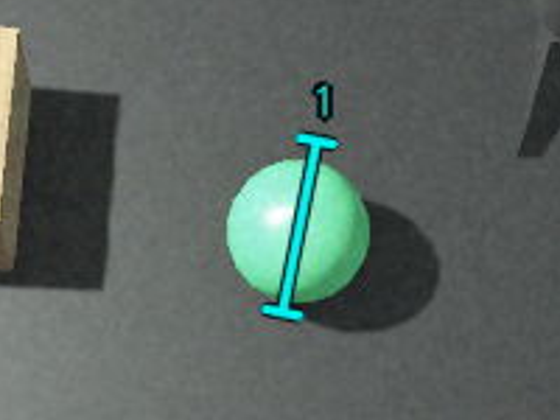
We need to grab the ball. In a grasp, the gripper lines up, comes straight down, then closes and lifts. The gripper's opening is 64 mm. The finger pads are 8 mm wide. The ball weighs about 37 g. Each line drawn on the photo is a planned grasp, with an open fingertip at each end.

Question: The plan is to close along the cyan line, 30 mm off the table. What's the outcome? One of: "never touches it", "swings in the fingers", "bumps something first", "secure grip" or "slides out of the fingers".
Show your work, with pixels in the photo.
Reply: Open fingertips: (282, 312) and (316, 141)
Way in: clear.
The fingers overlap it by 19 mm from their tips.
Width at the pads: 47 mm
Once gripped, the pads press on it about 10° from head-on.
Weight: about 37 g
Center of mass: (298, 231), 1 mm horizontally from the middle of where it's gripped
The pads can hold that.
Answer: secure grip
